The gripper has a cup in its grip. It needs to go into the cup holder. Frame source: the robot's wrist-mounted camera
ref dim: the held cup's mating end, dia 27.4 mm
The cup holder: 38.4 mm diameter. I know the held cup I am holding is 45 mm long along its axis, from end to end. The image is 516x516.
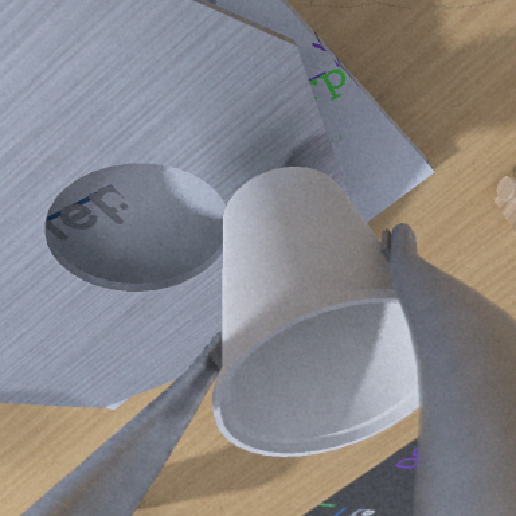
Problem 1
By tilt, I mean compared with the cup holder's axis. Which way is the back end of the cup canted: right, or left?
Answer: It's canted right.
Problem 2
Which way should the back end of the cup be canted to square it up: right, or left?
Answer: It should be canted left.
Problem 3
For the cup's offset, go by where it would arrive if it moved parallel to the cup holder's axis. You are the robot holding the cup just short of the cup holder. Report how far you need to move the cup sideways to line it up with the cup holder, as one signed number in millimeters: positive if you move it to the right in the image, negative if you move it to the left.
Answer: -31 mm
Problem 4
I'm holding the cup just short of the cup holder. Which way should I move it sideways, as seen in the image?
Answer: Left.
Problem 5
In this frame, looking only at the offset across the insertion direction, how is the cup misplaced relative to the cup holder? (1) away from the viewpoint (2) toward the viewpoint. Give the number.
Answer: 2
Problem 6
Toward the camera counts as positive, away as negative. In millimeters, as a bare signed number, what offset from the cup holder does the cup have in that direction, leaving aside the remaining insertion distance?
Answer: 6
